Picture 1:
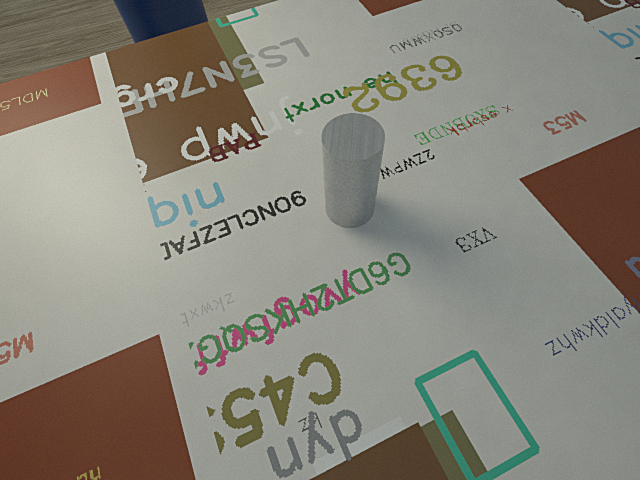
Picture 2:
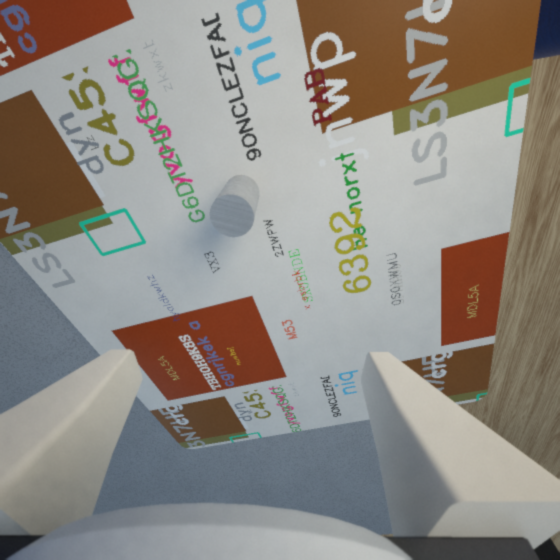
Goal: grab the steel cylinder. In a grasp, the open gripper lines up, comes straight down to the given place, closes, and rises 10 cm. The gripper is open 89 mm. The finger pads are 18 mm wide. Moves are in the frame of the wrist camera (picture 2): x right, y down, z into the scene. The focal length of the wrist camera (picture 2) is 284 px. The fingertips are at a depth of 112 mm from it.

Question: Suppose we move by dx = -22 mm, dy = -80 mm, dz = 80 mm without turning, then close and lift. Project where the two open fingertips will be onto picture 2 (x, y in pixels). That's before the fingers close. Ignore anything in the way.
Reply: [165, 210] and [296, 212]

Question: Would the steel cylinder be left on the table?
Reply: No.

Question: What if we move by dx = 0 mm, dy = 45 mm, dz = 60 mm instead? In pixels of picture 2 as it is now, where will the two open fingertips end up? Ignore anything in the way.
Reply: [187, 408] and [334, 410]

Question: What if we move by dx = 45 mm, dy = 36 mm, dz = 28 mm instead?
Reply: [257, 420] and [437, 422]
